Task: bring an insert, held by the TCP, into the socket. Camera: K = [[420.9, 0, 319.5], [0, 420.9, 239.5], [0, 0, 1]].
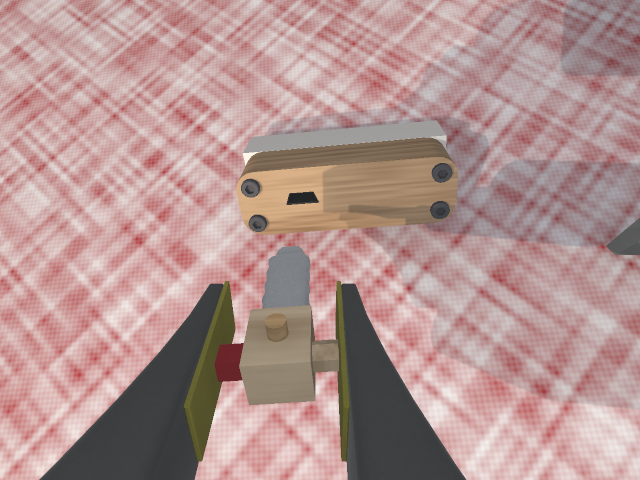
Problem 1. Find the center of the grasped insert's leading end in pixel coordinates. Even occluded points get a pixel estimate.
[290, 248]
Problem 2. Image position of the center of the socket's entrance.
[302, 198]
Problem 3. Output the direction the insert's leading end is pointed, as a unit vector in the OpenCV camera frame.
[-0.01, -0.51, 0.86]
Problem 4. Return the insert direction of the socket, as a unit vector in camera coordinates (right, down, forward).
[0.04, -0.53, 0.85]
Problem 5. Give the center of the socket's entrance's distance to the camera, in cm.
14.8 cm
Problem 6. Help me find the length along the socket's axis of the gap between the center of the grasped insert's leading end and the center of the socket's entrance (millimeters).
29 mm
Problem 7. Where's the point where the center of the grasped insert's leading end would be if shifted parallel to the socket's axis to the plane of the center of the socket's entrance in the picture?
[298, 204]
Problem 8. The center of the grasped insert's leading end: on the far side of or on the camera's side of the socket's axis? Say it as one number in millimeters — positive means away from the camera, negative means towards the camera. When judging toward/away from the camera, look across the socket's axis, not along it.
2
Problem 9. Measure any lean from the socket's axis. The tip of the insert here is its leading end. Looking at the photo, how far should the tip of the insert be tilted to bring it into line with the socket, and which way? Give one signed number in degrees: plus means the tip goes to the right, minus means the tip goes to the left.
3°
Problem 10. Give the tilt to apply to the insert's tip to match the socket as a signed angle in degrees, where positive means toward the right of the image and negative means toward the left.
+3°
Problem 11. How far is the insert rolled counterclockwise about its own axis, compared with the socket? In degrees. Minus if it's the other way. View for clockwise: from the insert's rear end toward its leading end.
-1
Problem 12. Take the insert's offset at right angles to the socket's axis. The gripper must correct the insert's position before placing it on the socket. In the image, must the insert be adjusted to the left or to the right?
To the right
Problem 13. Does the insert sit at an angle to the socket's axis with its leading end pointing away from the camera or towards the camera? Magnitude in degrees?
away, 2°
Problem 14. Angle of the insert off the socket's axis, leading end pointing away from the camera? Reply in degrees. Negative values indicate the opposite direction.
2
